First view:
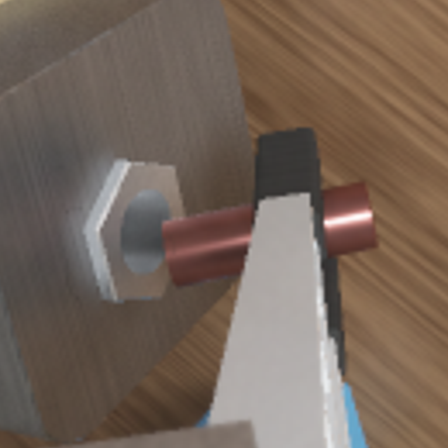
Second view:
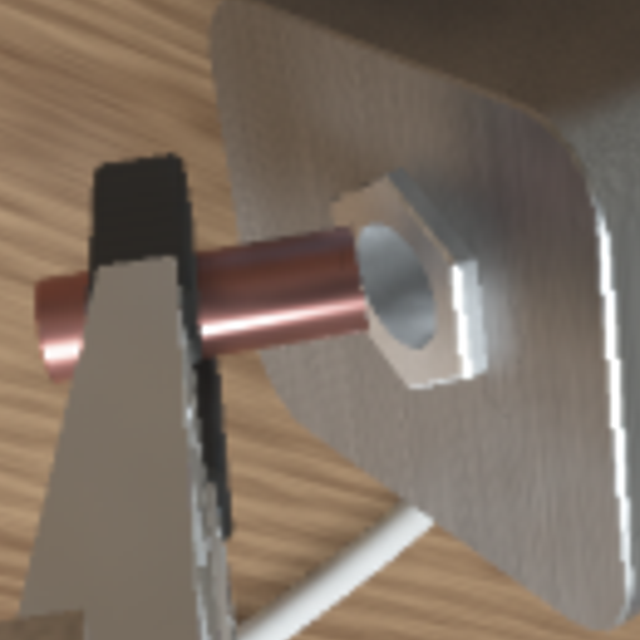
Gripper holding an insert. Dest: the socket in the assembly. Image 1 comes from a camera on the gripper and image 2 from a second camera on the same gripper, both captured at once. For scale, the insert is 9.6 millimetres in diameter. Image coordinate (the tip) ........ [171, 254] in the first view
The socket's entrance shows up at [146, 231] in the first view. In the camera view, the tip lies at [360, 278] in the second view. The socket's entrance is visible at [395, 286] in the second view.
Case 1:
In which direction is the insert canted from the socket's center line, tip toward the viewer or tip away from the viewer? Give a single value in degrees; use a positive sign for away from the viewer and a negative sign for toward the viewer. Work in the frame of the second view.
-27
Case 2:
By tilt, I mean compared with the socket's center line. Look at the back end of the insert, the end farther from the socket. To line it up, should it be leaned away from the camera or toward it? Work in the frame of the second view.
Toward it
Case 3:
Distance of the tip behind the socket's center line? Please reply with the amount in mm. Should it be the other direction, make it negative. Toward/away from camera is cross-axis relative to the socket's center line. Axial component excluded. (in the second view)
-2.2
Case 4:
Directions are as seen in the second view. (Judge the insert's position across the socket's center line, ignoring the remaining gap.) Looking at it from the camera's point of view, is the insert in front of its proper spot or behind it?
front
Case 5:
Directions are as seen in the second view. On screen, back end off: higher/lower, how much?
Higher, 14°
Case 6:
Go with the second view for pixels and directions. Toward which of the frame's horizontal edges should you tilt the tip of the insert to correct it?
Toward the top edge
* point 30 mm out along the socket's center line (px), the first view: [336, 253]
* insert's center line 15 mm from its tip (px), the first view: [276, 233]
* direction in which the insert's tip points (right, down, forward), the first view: [-0.98, 0.20, 0.02]
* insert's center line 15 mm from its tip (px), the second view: [194, 306]
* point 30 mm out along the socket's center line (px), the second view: [104, 411]
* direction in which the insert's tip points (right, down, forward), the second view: [0.98, -0.17, -0.08]
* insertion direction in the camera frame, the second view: [0.86, -0.33, 0.40]
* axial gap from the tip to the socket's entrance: 4.0 mm
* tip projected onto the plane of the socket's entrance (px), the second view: [397, 262]
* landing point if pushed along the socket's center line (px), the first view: [147, 251]
